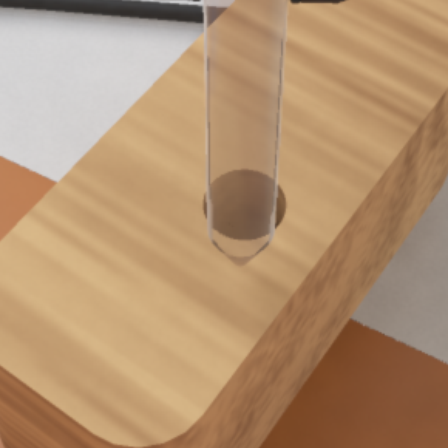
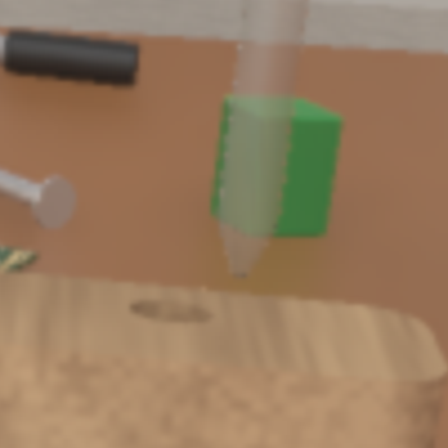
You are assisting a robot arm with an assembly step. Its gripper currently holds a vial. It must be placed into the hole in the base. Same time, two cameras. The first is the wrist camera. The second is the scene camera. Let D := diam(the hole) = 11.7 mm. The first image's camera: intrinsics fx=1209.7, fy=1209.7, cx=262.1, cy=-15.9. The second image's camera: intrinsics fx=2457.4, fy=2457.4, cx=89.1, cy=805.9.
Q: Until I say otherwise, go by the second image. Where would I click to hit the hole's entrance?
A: [170, 311]

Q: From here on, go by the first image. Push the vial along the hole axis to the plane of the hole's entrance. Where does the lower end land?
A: [240, 276]

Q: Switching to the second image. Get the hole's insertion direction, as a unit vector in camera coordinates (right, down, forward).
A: [-0.10, 0.89, 0.45]

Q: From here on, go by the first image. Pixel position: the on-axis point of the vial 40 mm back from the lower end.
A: [244, 64]

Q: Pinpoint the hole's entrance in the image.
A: [244, 204]

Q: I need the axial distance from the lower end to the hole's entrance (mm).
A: 5 mm

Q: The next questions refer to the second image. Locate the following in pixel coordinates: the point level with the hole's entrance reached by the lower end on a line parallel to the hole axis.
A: [236, 306]

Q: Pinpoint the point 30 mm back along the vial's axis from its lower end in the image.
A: [268, 58]

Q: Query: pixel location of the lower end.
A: [240, 274]

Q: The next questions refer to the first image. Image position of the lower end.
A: [240, 258]

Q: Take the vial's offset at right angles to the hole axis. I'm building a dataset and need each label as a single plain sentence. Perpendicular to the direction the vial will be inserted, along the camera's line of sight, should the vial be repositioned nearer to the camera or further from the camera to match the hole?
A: It should be repositioned further from the camera.

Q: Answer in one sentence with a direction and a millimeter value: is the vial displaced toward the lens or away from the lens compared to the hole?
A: It is displaced 11 mm toward the lens.

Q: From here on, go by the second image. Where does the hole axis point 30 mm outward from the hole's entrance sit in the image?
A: [196, 94]

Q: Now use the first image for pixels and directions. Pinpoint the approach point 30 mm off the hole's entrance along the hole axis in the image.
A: [248, 68]

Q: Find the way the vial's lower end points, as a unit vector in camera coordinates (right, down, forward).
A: [-0.02, 0.69, 0.73]

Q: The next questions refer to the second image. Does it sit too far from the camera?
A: Yes.

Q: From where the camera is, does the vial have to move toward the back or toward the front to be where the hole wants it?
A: front
